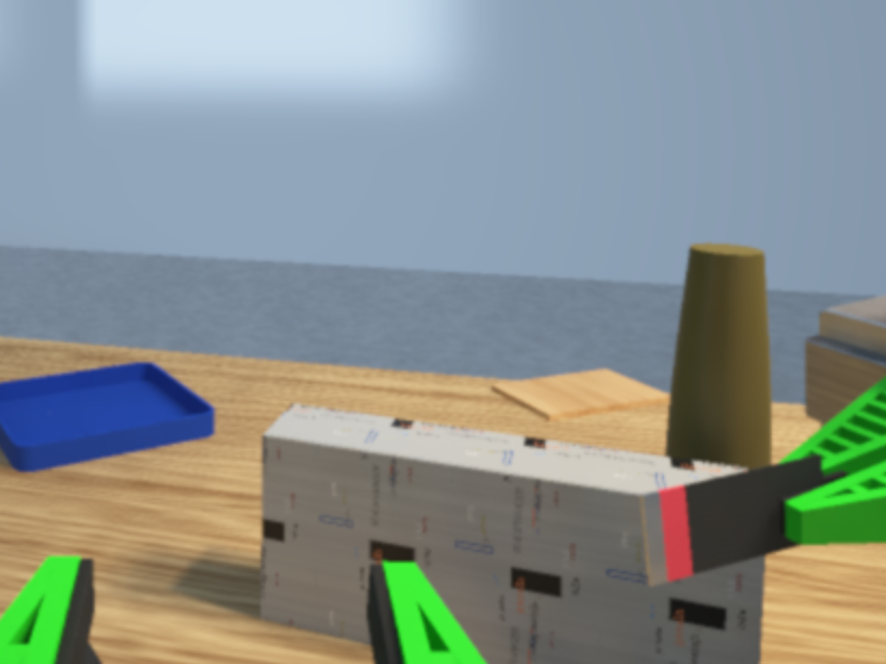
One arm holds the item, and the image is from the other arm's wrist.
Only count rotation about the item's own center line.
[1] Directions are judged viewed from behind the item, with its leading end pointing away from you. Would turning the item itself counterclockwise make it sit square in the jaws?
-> Yes
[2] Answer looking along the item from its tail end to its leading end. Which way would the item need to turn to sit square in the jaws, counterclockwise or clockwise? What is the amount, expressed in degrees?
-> 8 degrees counterclockwise
